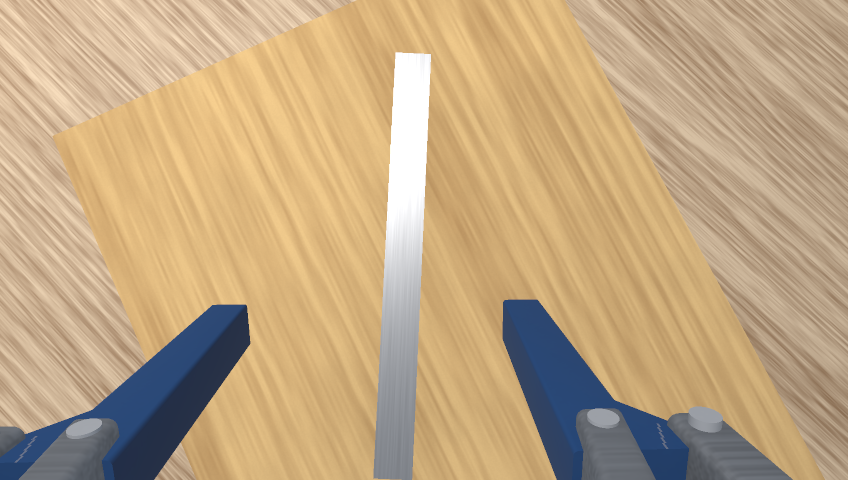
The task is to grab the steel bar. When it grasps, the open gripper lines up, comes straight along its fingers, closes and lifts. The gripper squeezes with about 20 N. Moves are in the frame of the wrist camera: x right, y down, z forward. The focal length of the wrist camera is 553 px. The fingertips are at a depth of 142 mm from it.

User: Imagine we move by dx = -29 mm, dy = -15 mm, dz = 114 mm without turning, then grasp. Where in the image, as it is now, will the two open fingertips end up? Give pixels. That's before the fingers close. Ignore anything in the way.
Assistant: (263, 254) and (404, 252)

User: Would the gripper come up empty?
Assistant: Yes.

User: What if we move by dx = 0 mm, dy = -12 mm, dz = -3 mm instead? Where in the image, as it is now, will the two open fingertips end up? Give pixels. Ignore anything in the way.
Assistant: (244, 277) and (504, 273)

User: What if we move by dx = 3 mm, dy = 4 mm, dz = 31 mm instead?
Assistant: (288, 323) and (496, 319)
